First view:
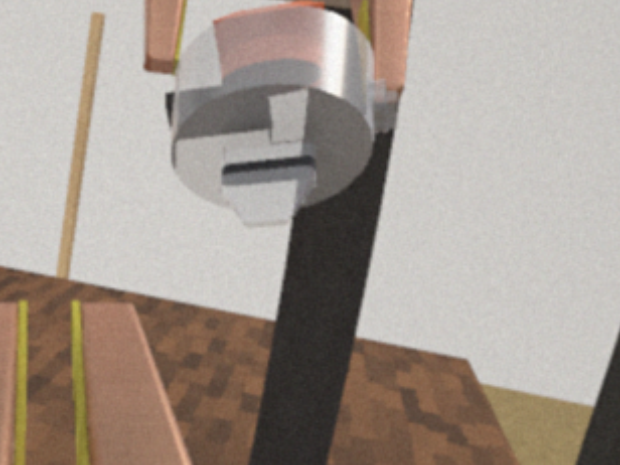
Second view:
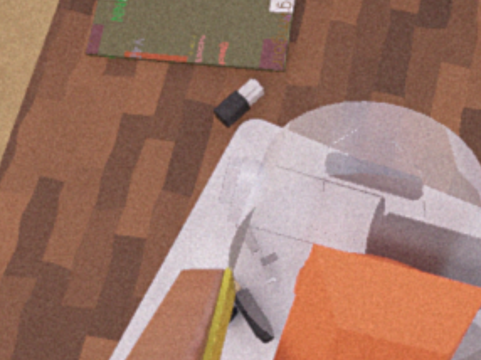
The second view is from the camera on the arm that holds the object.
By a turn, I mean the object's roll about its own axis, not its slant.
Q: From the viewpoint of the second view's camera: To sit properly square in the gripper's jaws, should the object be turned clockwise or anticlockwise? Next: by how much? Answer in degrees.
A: anticlockwise, 19 degrees
